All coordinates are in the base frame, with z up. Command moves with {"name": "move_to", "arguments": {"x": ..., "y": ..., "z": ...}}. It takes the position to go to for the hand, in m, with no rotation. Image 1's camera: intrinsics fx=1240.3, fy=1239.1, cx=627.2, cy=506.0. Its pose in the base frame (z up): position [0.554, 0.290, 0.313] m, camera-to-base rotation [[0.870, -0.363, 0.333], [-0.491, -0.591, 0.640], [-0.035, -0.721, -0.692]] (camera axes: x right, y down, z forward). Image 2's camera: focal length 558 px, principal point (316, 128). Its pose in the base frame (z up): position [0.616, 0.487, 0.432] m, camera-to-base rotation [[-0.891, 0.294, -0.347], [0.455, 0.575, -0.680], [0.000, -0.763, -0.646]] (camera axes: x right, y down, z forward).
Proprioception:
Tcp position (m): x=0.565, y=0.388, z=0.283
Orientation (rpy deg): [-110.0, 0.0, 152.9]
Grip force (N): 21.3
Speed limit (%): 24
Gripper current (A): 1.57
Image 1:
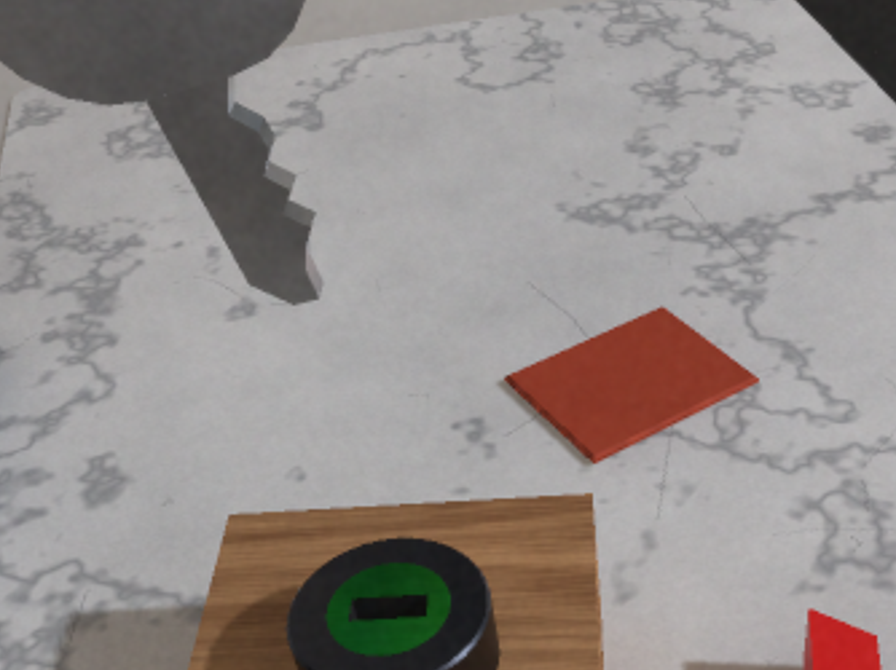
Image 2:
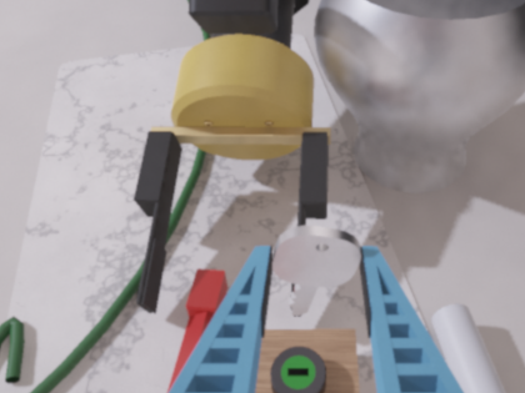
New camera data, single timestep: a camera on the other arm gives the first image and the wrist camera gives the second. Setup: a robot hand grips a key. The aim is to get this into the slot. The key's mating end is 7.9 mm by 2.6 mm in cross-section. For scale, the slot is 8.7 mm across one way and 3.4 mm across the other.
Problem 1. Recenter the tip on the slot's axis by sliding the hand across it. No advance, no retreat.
{"name": "move_to", "arguments": {"x": 0.565, "y": 0.389, "z": 0.283}}
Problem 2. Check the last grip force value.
21.3 N
